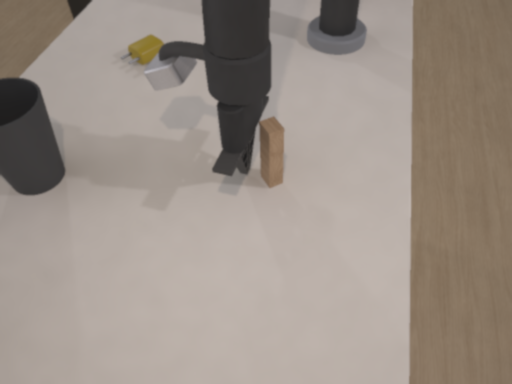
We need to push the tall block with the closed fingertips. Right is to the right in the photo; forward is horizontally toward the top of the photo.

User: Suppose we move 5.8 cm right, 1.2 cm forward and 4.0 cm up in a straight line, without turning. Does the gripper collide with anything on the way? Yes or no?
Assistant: Yes
